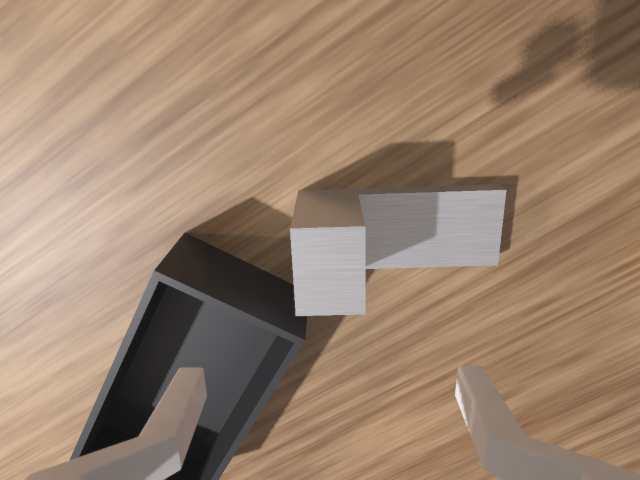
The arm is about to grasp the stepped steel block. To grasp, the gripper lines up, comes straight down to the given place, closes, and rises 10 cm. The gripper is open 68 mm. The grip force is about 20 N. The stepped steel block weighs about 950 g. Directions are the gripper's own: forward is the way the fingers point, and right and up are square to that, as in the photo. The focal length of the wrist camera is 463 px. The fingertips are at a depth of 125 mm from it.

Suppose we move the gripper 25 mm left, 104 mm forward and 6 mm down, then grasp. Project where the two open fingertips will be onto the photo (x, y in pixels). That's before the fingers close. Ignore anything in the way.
(207, 254) and (347, 252)

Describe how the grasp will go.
A finger hits the stepped steel block on the way in.
